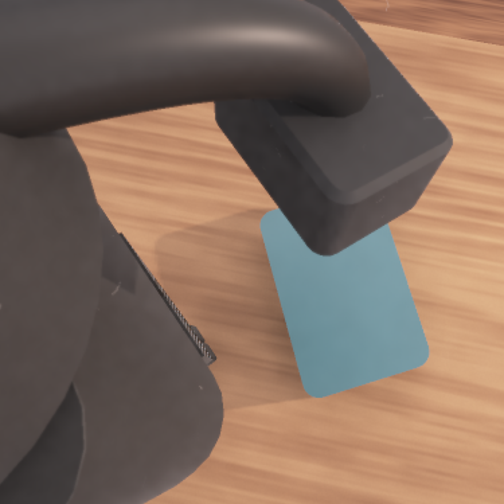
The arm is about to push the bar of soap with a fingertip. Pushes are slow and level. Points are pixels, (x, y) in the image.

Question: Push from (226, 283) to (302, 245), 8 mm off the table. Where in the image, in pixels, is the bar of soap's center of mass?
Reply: (343, 291)

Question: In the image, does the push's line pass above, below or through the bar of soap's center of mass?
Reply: Above it

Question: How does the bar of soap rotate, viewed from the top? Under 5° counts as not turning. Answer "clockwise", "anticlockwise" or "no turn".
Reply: clockwise
